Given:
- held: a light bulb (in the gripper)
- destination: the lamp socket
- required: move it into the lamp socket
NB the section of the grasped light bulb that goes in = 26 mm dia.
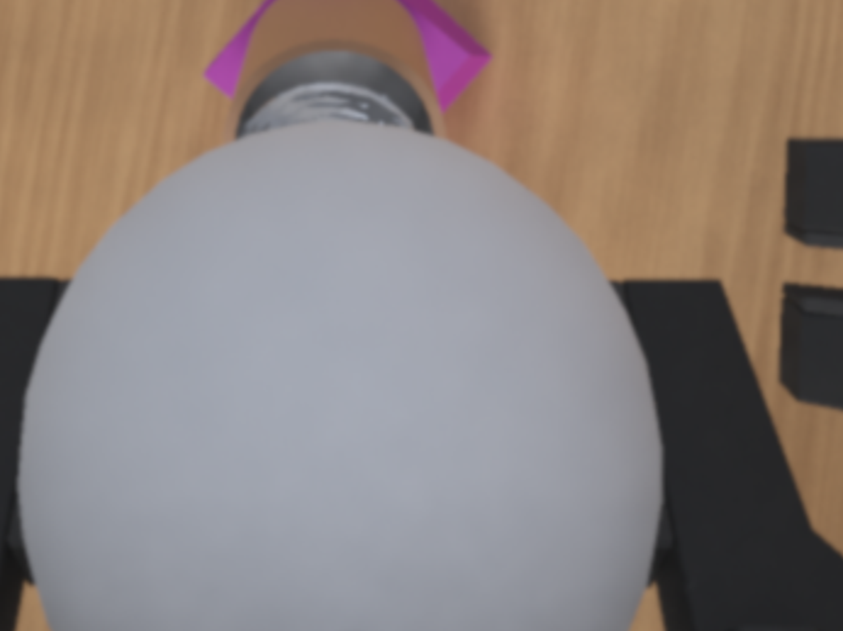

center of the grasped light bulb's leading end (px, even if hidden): (328, 173)
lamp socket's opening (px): (334, 148)
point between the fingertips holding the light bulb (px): (340, 303)
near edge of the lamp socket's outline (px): (337, 50)
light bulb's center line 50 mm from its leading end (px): (338, 390)
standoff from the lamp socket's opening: 9 mm
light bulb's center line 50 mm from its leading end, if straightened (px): (322, 387)
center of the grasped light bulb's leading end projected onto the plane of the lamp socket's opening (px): (329, 148)
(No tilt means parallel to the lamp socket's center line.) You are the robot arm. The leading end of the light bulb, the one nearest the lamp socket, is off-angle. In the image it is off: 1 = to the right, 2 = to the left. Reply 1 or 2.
2
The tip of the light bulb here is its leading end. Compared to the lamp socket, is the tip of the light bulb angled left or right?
Left.
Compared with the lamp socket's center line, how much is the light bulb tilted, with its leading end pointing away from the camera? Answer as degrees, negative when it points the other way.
-0.3
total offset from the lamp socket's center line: 1 mm
